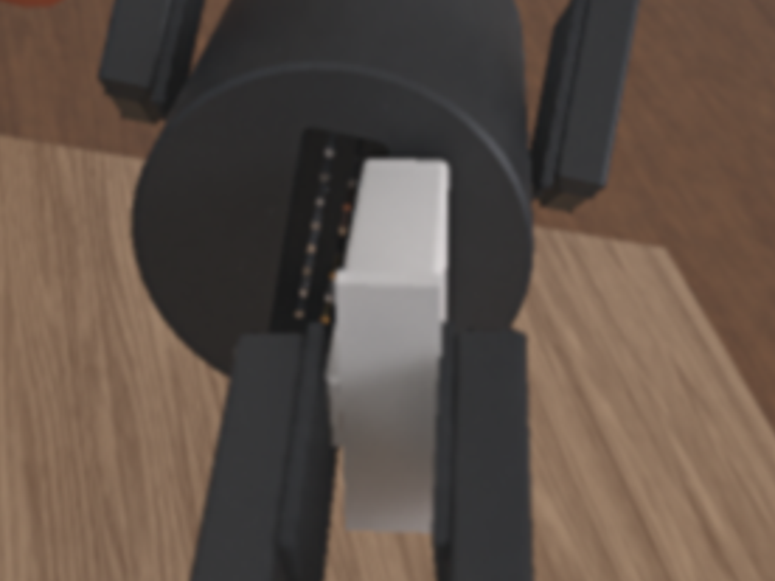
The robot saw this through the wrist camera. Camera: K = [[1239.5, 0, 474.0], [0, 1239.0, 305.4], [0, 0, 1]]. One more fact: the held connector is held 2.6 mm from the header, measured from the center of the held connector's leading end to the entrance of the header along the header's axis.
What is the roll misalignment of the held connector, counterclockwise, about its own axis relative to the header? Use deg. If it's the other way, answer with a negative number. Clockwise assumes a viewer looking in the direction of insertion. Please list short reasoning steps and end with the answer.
Across its leading end, its midline runs from (367, 270) to (445, 272)
Matched to the header, that would run from (367, 263) to (444, 279)
So it's rolled about 11° counterclockwise
Final answer: 11
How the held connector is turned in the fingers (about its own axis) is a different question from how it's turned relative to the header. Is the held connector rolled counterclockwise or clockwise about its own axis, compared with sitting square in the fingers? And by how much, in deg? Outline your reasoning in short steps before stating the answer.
Across its leading end, its midline runs from (367, 270) to (445, 272)
Square in the fingers, that would run from (367, 272) to (445, 270)
So it's rolled about 3° clockwise
Final answer: clockwise, 3°
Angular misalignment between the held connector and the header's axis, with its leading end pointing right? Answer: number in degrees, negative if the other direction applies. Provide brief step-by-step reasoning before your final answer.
Leading end at (406, 271)
20 mm back along its center line: (393, 382)
If it were straight, that would be at (393, 382)
The difference has a component of 0.2 px right
At about 10.58 px/mm, that's 0.2 / 10.58 = 0.0 mm
Its back end leans asin(0.0 / 20) = 0° that way
Final answer: 0
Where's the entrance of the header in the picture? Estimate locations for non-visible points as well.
(325, 246)
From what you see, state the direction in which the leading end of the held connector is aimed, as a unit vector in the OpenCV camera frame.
[0.01, -0.55, 0.84]
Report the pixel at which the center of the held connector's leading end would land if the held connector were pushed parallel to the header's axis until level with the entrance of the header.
(407, 259)
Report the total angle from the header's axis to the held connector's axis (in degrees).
0°
